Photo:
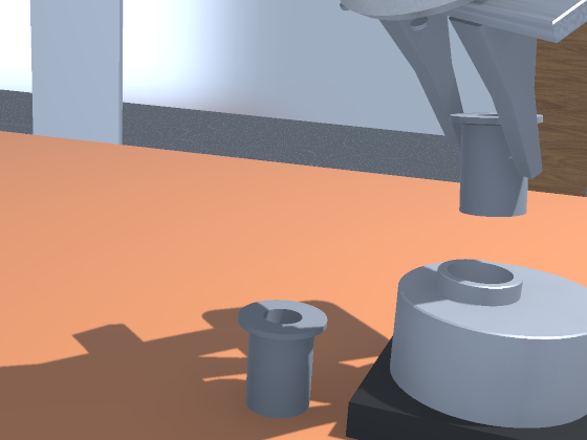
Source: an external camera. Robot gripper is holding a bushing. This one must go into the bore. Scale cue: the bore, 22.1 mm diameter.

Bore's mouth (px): (480, 272)
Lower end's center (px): (492, 211)
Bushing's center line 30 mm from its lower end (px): (496, 120)
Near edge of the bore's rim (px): (478, 283)
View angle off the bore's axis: 72°
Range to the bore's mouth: 30.3 cm
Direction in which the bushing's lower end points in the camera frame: [0.00, 0.98, 0.19]
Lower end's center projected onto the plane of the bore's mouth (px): (485, 268)
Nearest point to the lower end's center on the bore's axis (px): (487, 214)

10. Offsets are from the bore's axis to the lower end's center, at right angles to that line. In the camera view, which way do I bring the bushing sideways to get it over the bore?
To the left

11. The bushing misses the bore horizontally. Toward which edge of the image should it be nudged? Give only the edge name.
left

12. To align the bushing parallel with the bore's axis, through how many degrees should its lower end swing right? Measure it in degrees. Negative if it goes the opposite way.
-5

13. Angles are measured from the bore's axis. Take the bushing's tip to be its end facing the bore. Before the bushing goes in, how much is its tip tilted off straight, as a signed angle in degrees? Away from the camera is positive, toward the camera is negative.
-5°

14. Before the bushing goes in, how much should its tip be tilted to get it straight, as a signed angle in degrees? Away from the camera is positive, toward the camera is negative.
+5°

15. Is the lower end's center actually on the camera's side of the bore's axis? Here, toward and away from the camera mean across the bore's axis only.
No

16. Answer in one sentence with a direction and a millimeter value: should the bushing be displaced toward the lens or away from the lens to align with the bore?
It should be displaced 4.4 mm toward the lens.
